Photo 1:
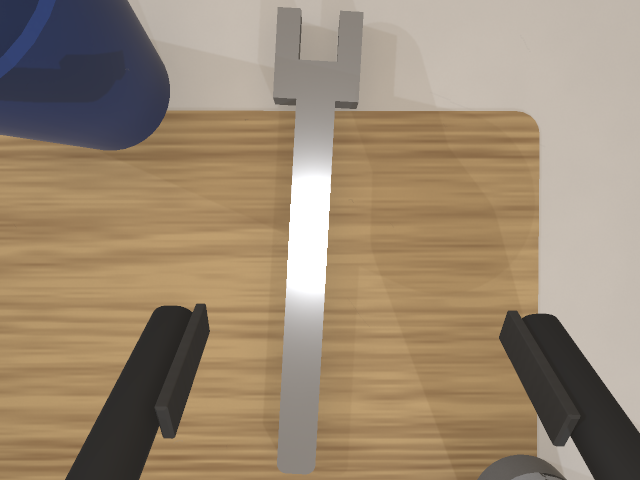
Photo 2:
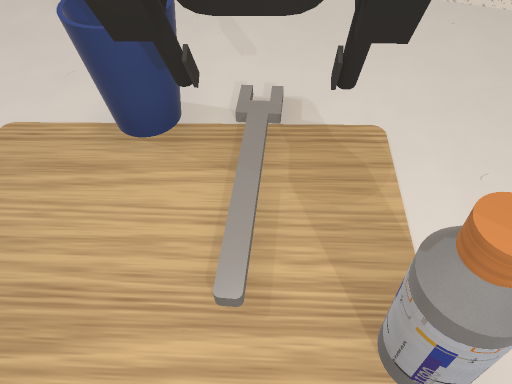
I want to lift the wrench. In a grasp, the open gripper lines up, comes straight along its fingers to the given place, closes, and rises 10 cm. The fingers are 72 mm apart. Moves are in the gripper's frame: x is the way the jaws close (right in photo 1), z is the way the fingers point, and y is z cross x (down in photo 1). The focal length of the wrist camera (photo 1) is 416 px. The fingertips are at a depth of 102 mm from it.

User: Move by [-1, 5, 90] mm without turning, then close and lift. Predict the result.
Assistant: The fingers miss it, and close on air.
